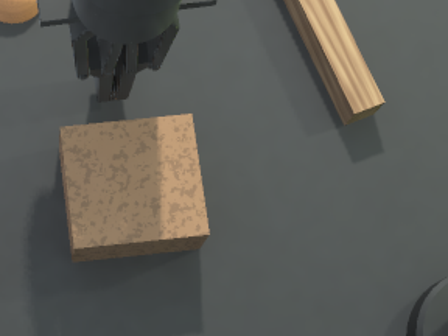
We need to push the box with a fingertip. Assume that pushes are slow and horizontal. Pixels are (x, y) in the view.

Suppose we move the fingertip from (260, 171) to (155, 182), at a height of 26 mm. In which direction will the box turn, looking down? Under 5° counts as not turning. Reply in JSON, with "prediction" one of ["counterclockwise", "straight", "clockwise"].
{"prediction": "straight"}
